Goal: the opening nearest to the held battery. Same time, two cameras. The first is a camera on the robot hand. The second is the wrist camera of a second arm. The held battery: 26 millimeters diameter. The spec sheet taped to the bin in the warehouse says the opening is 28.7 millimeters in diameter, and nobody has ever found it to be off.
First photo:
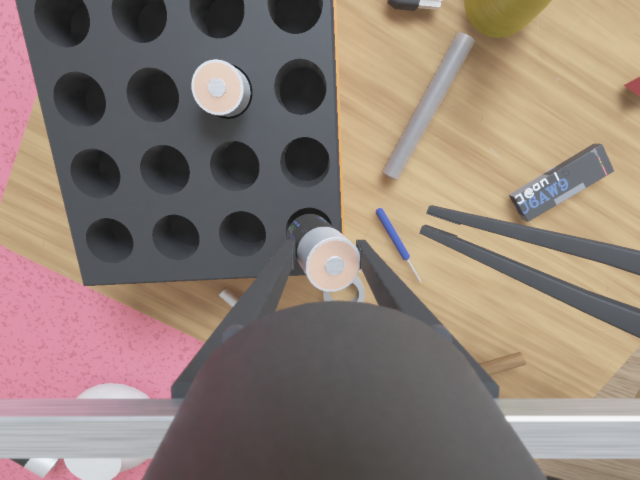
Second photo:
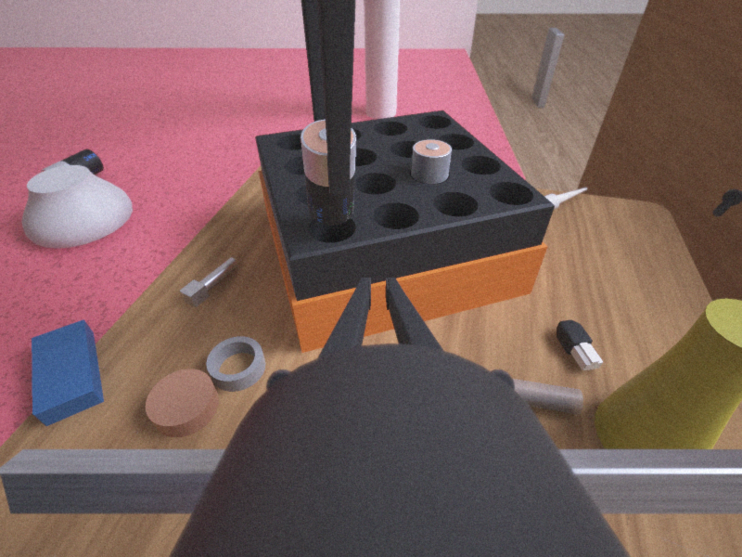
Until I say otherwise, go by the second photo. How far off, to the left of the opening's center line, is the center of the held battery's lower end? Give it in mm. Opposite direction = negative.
0
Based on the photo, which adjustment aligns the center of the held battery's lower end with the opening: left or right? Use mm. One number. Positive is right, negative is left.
0
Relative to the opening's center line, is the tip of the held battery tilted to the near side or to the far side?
Far side
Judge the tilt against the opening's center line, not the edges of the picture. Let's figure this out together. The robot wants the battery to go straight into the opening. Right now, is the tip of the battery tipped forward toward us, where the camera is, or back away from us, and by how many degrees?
Back away from us, 15 degrees.
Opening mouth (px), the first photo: (309, 230)
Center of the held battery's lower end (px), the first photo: (308, 236)
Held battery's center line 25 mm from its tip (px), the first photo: (320, 249)
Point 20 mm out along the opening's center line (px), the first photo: (308, 240)
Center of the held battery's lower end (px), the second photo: (331, 208)
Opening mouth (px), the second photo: (332, 227)
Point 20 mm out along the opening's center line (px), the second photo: (329, 198)
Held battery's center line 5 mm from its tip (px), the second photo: (331, 202)
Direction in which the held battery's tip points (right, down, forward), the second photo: [-0.06, 0.54, 0.84]
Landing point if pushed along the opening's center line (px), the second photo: (332, 227)
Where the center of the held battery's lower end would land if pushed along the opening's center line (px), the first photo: (309, 230)
